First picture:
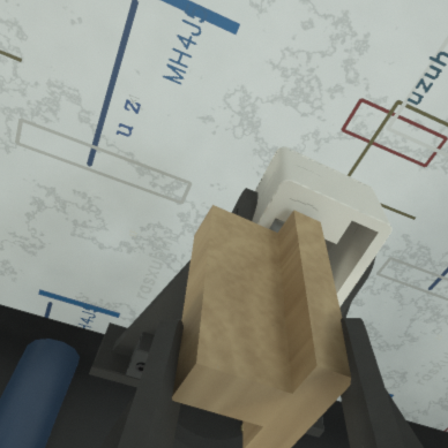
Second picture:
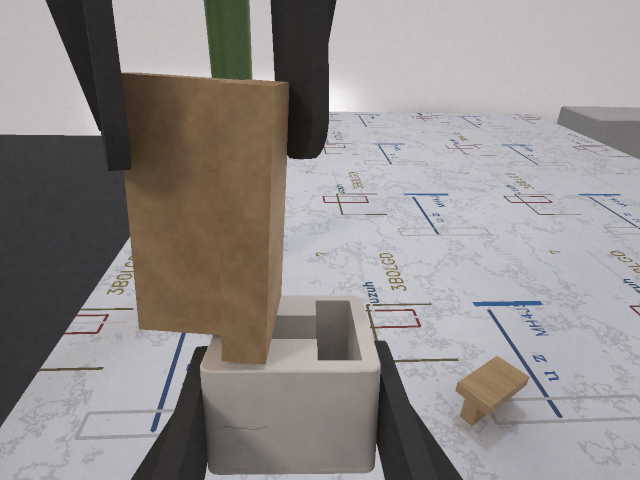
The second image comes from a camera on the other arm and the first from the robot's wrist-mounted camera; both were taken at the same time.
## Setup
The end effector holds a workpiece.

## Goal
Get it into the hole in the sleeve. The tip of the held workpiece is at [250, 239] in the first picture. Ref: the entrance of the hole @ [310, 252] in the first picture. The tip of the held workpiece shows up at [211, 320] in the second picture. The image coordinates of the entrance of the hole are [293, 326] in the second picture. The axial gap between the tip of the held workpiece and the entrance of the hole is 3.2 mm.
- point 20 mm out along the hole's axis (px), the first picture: [317, 288]
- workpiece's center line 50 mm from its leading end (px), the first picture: [251, 366]
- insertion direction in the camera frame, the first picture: [-0.06, -0.43, 0.90]
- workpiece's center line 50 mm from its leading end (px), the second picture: [207, 126]
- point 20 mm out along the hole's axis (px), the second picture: [292, 257]
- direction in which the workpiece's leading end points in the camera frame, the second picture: [-0.07, 0.93, 0.36]
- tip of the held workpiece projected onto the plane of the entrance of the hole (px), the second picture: [212, 331]
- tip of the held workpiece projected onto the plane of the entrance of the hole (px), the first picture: [250, 234]

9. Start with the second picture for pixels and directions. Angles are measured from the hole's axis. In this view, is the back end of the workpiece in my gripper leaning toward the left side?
No

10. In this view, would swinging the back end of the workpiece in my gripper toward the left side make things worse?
No

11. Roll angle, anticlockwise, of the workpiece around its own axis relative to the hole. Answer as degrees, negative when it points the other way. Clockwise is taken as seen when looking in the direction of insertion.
-3

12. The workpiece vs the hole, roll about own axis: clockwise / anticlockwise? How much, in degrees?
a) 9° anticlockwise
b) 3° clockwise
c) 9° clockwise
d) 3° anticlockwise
b

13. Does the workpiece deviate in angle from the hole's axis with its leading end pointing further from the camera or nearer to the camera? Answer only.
further
